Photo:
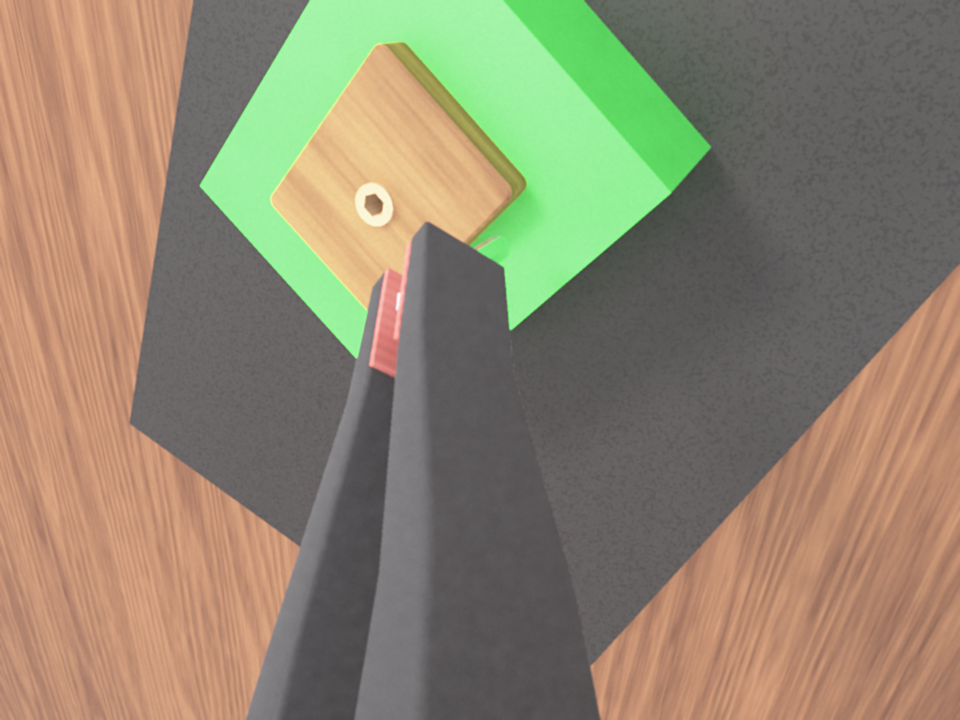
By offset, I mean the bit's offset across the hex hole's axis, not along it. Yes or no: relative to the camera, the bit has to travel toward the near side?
No

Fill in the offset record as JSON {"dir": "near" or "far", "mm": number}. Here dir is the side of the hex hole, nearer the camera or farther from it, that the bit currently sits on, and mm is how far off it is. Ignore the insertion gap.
{"dir": "near", "mm": 31.3}

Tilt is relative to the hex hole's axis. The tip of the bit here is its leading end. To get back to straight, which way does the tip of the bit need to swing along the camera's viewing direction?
Toward the camera

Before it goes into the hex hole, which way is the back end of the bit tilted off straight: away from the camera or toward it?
The back end is tilted 6° toward the camera.

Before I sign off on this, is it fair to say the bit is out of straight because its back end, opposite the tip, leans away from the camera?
No

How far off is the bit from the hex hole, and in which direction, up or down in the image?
23.9 mm down
